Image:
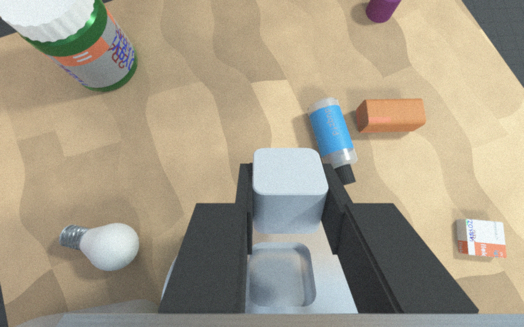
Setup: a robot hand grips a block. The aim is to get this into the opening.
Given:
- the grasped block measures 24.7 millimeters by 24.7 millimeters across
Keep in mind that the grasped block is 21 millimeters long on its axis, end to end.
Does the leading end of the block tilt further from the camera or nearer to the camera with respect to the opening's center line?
Nearer

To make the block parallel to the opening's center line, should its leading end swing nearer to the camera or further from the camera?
Further

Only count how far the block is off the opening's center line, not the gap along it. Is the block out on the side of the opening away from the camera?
Yes

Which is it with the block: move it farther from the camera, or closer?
Move it closer to the camera, 13.3 mm.

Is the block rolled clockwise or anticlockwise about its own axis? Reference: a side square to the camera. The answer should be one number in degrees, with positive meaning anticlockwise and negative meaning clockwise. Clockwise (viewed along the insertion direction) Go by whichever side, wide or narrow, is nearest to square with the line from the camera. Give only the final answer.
9

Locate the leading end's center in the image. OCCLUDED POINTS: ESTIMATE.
[284, 208]

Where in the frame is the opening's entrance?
[281, 271]

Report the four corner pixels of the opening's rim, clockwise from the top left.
[249, 242], [308, 242], [318, 306], [248, 306]

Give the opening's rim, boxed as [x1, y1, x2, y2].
[248, 242, 318, 306]

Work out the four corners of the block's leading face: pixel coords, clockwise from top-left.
[254, 187], [309, 187], [319, 233], [254, 233]

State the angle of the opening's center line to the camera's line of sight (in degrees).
23°

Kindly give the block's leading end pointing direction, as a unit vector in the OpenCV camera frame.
[0.00, 0.77, 0.63]

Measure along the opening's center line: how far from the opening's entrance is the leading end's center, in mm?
28.0 mm

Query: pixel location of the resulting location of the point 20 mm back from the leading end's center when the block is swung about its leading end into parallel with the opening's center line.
[288, 174]

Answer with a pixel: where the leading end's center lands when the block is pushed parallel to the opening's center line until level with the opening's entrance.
[280, 243]
